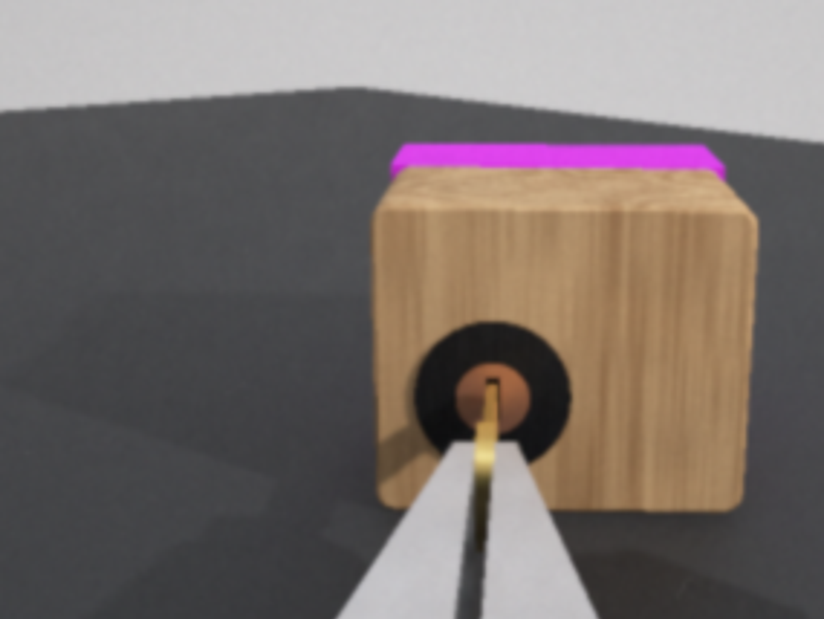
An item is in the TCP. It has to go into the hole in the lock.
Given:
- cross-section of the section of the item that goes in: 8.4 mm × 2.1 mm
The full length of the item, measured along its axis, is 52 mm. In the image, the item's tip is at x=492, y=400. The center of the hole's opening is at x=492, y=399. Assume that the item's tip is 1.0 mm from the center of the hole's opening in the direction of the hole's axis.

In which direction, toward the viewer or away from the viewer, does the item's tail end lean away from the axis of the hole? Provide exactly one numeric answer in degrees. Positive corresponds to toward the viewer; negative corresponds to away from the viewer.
-0.1
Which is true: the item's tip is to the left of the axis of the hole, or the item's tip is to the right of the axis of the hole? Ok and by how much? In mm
0 mm
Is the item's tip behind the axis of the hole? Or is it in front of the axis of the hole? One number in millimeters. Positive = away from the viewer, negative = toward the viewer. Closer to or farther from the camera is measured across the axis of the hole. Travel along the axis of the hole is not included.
0
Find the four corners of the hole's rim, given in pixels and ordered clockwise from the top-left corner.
x=485, y=376, x=499, y=377, x=499, y=421, x=485, y=420
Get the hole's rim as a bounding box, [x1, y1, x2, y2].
[485, 376, 499, 421]
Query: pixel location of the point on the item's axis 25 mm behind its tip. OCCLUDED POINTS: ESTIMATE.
x=489, y=447
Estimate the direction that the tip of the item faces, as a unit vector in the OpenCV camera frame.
[0.00, -0.26, 0.96]
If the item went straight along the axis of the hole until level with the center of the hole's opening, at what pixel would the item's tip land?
x=492, y=398
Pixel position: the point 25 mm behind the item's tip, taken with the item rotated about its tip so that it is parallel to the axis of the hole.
x=489, y=446
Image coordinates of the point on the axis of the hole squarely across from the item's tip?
x=492, y=400
